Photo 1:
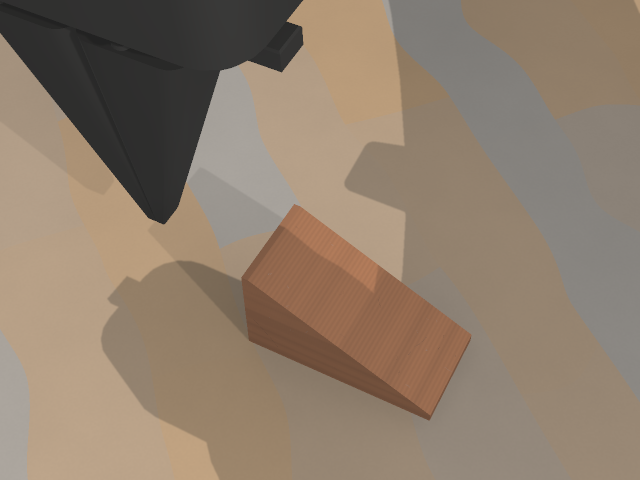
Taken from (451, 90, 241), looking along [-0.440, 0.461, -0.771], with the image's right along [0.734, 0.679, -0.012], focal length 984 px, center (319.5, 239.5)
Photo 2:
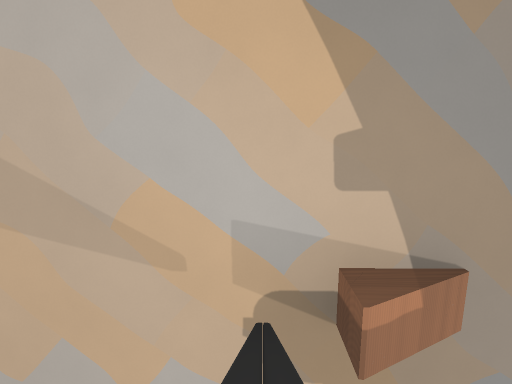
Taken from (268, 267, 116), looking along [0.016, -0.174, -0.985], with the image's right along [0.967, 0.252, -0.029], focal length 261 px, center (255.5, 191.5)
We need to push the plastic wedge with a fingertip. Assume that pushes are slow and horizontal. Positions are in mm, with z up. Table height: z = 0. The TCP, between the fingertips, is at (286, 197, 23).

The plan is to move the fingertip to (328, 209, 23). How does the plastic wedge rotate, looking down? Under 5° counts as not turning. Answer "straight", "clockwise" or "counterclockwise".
straight
